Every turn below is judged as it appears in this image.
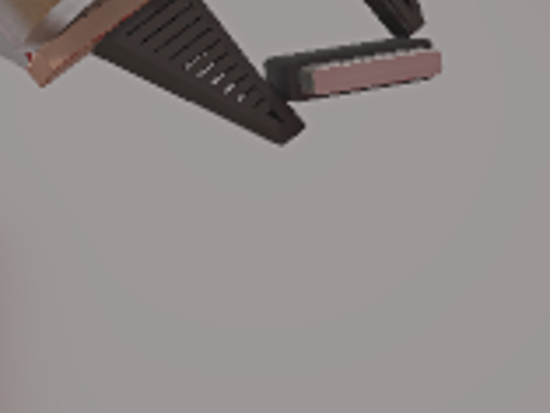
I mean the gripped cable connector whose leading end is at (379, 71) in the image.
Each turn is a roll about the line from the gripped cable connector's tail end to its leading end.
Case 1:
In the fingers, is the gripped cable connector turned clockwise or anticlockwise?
clockwise

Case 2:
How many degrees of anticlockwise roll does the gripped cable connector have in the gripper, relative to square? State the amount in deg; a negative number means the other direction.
-26
